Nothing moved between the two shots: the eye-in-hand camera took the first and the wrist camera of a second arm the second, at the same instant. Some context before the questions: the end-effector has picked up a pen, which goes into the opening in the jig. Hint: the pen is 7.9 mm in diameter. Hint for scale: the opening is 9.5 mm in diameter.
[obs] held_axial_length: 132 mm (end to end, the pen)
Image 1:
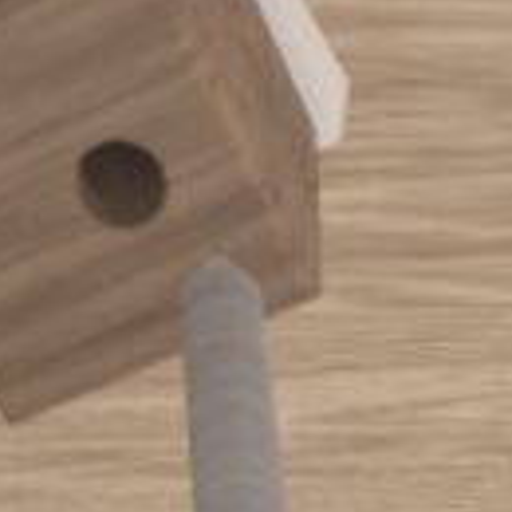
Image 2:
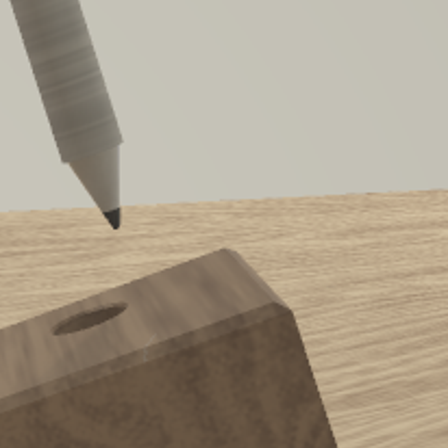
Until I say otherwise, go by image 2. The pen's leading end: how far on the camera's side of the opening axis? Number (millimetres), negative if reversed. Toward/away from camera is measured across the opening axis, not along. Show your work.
Image 2: leading end at [117, 228], opening at [88, 318]
Image 1: leading end at [216, 253], opening at [119, 186]
Let g be the gap along the axis, d the offset away from image 2's camera, and s the offset to the right in image 2
s ≈ 6.9 mm
In image 2 it looks 9.7 mm out along the axis: 0.98 g + 0.22 d = 9.7
In image 1 it looks 10.5 mm across the axis (right is positive): 0.82 d + 0.58 s = 10.5
Solving: g = 8.1 mm, d = 7.9 mm
Answer: -7.9
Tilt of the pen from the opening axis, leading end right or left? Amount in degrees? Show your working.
Leading end at [117, 228]
20 mm back along its center line: [69, 79]
If it were straight, that would be at [65, 81]
The difference has a component of 4.6 px right
At about 8.34 px/mm, that's 4.6 / 8.34 = 0.6 mm
Its rear end leans asin(0.6 / 20) = 2° that way, so its leading end points left
Answer: 2° left
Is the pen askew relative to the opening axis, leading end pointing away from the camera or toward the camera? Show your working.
If it were straight, the pen would be seen about 79° from end-on
It's seen about 83° from end-on
Its rear end leans 83 - 79 = 4° away from the camera, so its leading end points toward the camera
Answer: Toward
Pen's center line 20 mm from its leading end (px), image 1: [225, 352]
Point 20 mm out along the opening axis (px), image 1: [105, 278]
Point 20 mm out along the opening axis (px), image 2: [35, 171]
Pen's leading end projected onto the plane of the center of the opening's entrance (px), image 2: [137, 287]
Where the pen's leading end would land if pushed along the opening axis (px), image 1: [218, 217]
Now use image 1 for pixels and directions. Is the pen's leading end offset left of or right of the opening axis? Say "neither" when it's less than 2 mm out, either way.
Right
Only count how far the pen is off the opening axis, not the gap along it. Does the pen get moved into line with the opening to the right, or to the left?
left
